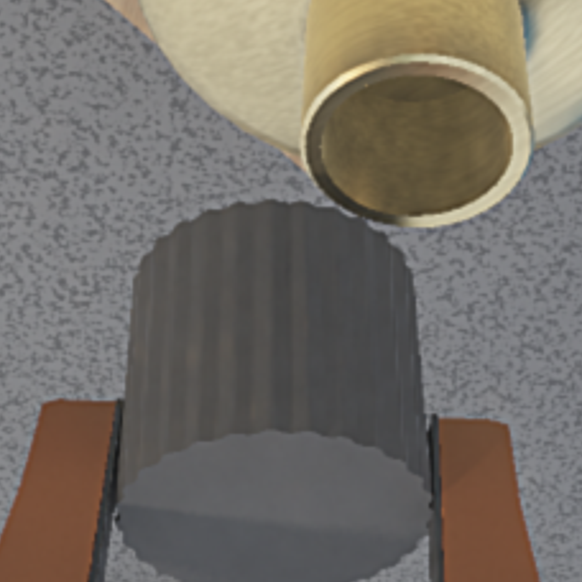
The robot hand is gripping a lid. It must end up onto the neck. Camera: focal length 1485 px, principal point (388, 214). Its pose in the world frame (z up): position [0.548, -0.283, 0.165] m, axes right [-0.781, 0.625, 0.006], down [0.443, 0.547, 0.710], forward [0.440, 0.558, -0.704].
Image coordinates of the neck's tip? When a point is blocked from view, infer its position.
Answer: (417, 148)

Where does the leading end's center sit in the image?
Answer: (274, 294)

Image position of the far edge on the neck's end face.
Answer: (412, 227)

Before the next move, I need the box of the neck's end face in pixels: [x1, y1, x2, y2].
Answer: [304, 61, 530, 227]

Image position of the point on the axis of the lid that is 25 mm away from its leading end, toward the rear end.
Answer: (275, 502)

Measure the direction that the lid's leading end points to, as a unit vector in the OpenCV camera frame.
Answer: [-0.06, -0.74, 0.67]

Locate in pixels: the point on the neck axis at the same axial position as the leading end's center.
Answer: (418, 188)

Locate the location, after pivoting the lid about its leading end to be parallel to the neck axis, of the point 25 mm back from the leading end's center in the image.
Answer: (261, 496)

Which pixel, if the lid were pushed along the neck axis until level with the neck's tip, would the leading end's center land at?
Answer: (277, 254)

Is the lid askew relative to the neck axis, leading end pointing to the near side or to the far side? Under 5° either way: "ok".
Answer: ok

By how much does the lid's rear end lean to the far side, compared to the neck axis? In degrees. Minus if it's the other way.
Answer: 2

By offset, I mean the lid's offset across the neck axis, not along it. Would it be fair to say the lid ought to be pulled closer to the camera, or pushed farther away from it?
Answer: pulled

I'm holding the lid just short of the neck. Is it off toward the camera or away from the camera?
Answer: It's off away from the camera.

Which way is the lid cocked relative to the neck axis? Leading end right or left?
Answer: Left

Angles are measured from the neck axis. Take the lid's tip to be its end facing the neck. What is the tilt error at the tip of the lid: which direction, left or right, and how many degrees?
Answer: Left, 3°

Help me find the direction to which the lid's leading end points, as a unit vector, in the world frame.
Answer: [0.01, -0.06, -1.00]

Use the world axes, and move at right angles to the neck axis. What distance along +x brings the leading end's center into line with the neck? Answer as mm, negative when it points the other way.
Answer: -21

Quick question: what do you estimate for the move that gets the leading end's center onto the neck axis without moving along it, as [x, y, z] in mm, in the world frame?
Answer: [-21.1, -2.7, 0.0]

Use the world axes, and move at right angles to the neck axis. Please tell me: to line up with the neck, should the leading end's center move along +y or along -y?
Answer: -y

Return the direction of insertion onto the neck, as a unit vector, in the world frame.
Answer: [0.00, 0.00, -1.00]

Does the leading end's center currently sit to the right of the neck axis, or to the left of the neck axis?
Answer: Left

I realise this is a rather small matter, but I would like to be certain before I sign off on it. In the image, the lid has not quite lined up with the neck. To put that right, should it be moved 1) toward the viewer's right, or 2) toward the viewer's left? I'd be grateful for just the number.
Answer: 1
